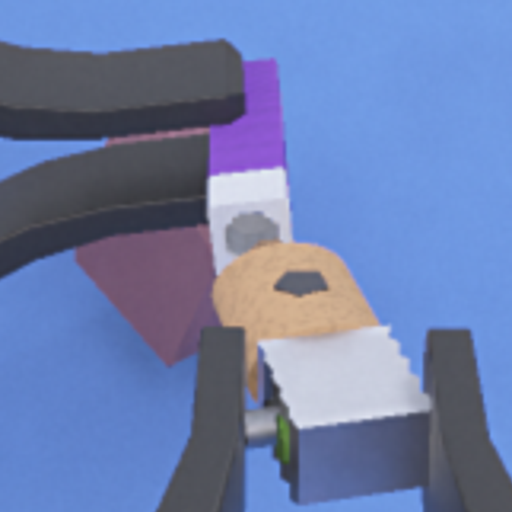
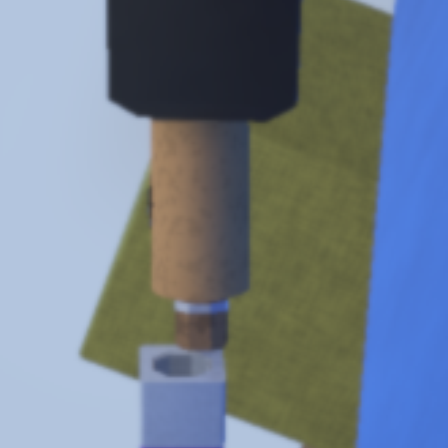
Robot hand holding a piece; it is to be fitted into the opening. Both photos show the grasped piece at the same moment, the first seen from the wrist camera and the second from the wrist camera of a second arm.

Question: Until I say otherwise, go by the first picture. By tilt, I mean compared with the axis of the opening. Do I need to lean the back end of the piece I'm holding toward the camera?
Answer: No.

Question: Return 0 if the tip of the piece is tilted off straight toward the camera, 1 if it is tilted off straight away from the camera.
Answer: 1

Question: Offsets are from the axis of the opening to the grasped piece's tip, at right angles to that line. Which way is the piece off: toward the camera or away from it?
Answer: Away from the camera, 2.0 mm.

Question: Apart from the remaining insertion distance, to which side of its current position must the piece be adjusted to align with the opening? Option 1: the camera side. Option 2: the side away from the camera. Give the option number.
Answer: 1

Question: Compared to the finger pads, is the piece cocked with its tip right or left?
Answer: Left

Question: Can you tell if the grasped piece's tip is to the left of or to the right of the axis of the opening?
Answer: Right

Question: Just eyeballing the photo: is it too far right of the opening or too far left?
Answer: It's too far right.

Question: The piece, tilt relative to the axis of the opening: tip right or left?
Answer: Left

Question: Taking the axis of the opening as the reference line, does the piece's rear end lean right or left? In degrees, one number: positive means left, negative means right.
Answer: -11
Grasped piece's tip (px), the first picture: (268, 259)
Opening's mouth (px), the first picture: (251, 237)
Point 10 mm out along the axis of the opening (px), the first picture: (253, 285)
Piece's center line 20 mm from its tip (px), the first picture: (313, 352)
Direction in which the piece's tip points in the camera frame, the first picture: [-0.24, -0.27, 0.93]
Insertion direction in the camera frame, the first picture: [-0.04, -0.32, 0.95]
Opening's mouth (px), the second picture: (181, 363)
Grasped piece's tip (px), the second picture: (202, 346)
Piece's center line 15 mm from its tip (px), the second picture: (200, 202)
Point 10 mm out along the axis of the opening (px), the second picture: (182, 272)
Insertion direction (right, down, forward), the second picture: [0.00, 0.96, 0.29]
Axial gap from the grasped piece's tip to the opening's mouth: 1.3 mm
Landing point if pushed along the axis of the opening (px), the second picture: (202, 357)
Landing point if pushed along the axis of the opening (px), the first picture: (267, 253)

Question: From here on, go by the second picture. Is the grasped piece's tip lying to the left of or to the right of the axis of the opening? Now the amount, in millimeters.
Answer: 2.1 mm right

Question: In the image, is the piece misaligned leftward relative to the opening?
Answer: No
